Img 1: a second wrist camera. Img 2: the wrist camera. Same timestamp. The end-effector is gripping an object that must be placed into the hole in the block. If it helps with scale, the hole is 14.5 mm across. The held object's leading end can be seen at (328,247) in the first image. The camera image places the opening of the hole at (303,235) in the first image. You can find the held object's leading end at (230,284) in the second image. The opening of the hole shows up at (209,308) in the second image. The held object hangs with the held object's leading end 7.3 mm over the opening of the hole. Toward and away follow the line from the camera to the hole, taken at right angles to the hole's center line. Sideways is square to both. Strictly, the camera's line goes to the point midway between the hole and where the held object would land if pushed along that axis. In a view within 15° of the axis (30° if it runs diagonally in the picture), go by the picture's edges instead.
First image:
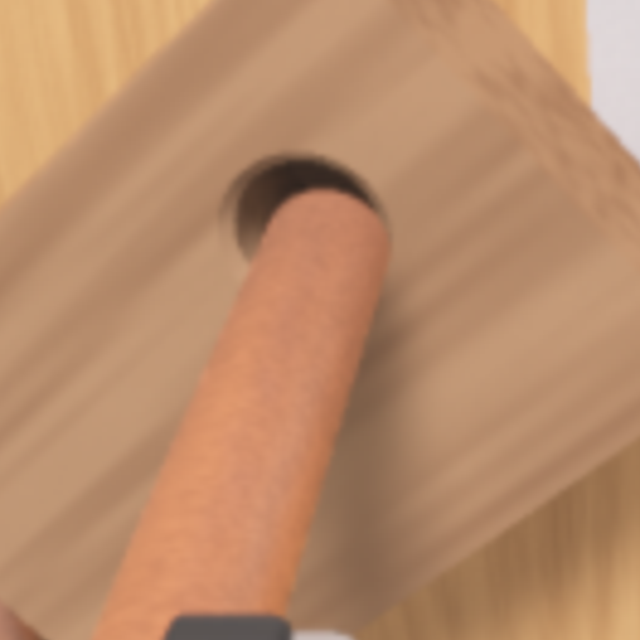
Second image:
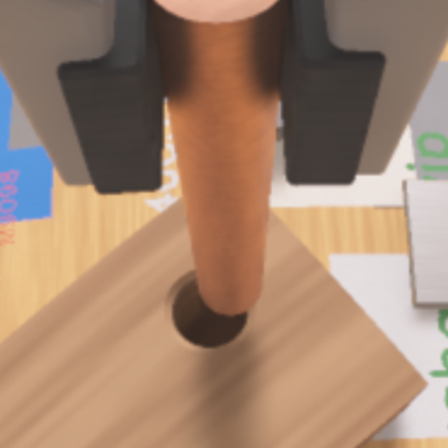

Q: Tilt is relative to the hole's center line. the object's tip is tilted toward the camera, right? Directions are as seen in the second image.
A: no
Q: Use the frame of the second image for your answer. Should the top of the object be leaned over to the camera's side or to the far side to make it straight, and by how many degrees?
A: To the far side, 3 degrees.
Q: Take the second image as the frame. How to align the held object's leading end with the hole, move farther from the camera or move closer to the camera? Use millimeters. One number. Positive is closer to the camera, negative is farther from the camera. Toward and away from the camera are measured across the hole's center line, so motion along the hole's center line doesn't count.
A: +2
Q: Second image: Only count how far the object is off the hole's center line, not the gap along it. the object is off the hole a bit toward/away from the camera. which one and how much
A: away, 2 mm
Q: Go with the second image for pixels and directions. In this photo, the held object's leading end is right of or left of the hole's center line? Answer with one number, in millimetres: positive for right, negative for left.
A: +4
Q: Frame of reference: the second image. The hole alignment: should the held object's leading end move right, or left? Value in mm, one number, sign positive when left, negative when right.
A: +4
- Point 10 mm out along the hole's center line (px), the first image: (279,282)
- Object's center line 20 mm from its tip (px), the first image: (283,367)
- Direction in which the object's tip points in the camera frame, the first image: [0.02, -0.55, 0.83]
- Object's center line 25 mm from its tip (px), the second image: (228,236)
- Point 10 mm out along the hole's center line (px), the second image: (206,291)
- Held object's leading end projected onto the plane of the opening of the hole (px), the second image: (231,297)
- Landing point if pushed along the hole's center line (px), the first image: (343,214)
